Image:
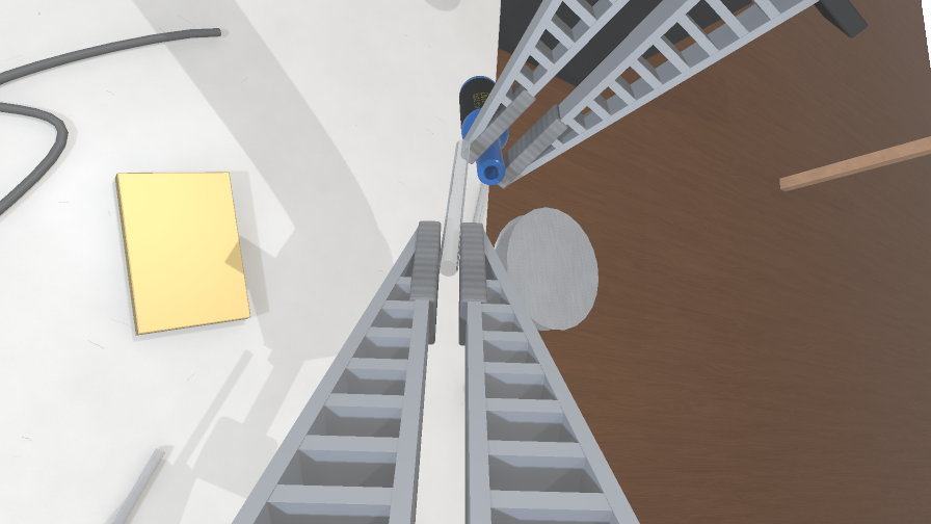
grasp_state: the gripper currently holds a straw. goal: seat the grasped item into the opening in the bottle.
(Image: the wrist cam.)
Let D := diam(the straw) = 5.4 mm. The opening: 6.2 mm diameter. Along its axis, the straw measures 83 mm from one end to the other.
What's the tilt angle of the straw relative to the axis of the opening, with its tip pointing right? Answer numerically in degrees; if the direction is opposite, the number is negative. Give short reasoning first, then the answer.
Tip at (462, 146)
50 mm back along its center line: (455, 208)
If it were straight, that would be at (467, 208)
The difference has a component of 11.7 px left
At about 3.2 px/mm, that's 11.7 / 3.2 = 3.7 mm
Its rear end leans asin(3.7 / 50) = 4° that way, so its tip points right
So: 4
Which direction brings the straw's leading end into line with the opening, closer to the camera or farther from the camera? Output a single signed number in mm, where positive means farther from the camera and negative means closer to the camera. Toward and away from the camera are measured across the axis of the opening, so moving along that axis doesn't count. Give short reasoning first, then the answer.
Tip at (462, 146), opening at (491, 172)
Gap along the axis ≈ 3.0 mm
Pushed straight in, it lands at (462, 143)
Its miss has a component of 32.9 px closer to the camera
Scale that way ≈ 2.38 px/mm
Offset = 32.9 / 2.38 = 13.8 mm
So: 13.8
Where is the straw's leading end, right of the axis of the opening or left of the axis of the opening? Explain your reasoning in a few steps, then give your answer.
Tip at (462, 146), opening at (491, 172)
Gap along the axis ≈ 3.0 mm
Pushed straight in, it lands at (462, 143)
Its miss has a component of 25.1 px left
Scale that way ≈ 2.56 px/mm
Offset = 25.1 / 2.56 = 9.8 mm
So: Left
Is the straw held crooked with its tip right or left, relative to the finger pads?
Right
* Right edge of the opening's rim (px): (499, 171)
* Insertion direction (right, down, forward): [-0.03, -0.55, 0.84]
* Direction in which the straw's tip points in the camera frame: [0.04, -0.55, 0.83]
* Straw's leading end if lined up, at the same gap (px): (491, 176)
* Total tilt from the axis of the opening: 4°
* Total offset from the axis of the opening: 17.0 mm
